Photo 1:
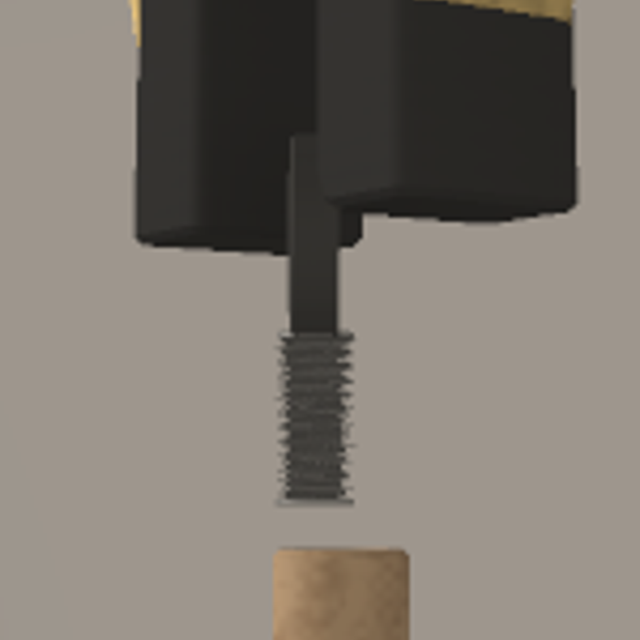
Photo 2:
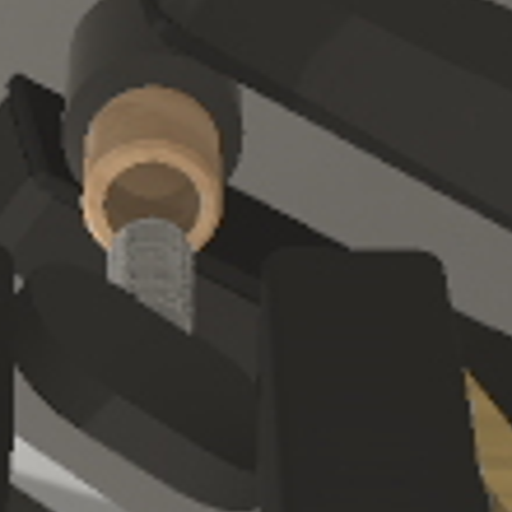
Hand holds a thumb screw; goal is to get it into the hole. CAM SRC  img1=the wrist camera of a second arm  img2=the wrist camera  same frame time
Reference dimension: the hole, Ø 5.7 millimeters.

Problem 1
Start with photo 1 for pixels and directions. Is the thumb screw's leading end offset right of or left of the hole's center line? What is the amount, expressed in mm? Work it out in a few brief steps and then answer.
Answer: Tip at (315, 505), hole at (341, 549)
Gap along the axis ≈ 2.6 mm
Pushed straight in, it lands at (314, 549)
Its miss has a component of 26.4 px left
Scale that way ≈ 16.59 px/mm
Offset = 26.4 / 16.59 = 1.6 mm
Answer: left, 1.6 mm
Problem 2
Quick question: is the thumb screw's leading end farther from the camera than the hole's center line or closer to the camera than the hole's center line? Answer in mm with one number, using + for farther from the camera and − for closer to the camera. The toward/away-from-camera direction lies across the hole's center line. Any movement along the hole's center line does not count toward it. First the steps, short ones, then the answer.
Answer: Photo 1: tip at (315, 505), hole at (341, 549)
Photo 2: tip at (150, 253), hole at (151, 205)
Let g be the gap along the axis, d the offset away from photo 1's camera, and s the offset to the right in photo 1
s ≈ -1.6 mm
In photo 1 it looks 2.5 mm out along the axis: 1.0 g + 0.03 d = 2.5
In photo 2 it looks -0.1 mm across the axis (right is positive): -0.82 d + 0.57 s = -0.1
Solving: g = 2.5 mm, d = -1.0 mm
Answer: -1.0
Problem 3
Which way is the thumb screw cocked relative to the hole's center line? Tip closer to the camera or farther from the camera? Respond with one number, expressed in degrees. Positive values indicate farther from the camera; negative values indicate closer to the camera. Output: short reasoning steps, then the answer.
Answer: If it were straight, the thumb screw would be seen about 90° from end-on
It's seen about 90° from end-on
Its rear end leans 90 - 90 = 0°
Answer: 0
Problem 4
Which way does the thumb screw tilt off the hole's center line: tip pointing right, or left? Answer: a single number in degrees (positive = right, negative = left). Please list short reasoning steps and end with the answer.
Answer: Tip at (315, 505)
20 mm back along its center line: (315, 176)
If it were straight, that would be at (315, 176)
The difference has a component of 0.0 px left
At about 15.96 px/mm, that's 0.0 / 15.96 = 0.0 mm
Its rear end leans asin(0.0 / 20) = 0° that way
Answer: 0
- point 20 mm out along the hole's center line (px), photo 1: (341, 218)
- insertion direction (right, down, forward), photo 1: [0.00, 0.97, -0.24]
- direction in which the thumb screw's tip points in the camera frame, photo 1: [0.00, 0.97, -0.24]
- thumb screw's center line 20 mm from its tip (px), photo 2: (147, 424)
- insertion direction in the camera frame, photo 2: [0.02, -0.38, 0.93]
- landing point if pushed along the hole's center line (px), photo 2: (150, 234)
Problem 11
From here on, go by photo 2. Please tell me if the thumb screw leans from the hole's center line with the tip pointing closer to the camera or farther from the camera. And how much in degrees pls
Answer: 0 deg
